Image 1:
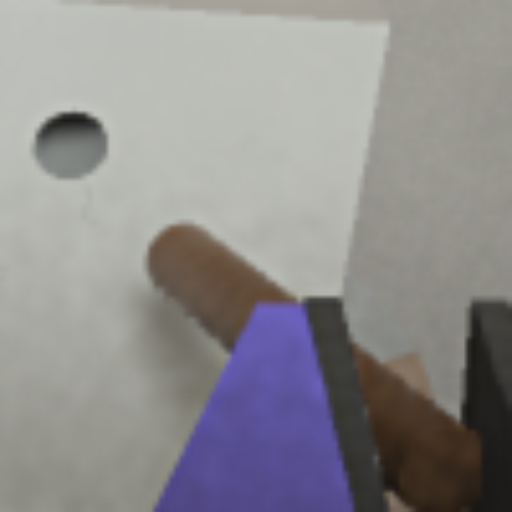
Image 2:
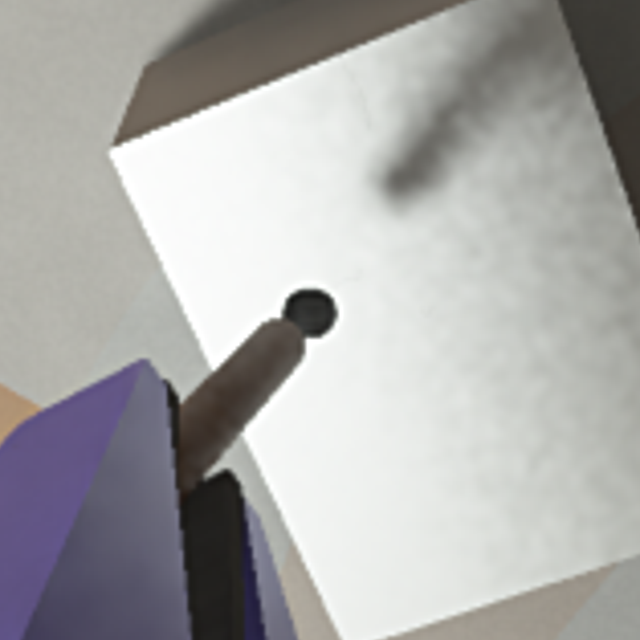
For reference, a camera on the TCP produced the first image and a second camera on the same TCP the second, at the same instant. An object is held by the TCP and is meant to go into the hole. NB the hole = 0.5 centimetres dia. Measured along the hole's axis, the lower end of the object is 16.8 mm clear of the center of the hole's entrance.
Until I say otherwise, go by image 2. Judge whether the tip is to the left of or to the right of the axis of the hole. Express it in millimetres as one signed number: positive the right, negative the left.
-2.4
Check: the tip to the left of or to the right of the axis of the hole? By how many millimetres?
Left, 2.4 mm
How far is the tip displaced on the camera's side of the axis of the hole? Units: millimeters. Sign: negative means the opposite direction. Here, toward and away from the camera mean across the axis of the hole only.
3.8
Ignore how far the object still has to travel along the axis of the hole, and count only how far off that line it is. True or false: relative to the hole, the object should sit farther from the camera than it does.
True
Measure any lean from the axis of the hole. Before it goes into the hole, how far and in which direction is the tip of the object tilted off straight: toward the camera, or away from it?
5° away from the camera
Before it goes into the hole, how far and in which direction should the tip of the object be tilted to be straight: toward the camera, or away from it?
5° toward the camera
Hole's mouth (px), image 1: (71, 145)
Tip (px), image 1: (182, 259)
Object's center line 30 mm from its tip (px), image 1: (412, 446)
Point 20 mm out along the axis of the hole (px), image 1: (115, 286)
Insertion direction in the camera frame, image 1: [-0.10, -0.35, 0.93]
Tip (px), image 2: (278, 346)
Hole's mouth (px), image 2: (309, 313)
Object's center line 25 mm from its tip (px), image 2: (178, 454)
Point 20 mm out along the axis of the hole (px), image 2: (303, 409)
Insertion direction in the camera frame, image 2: [0.07, -0.48, 0.88]
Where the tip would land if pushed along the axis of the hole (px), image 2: (286, 270)
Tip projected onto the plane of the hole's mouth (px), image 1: (138, 144)
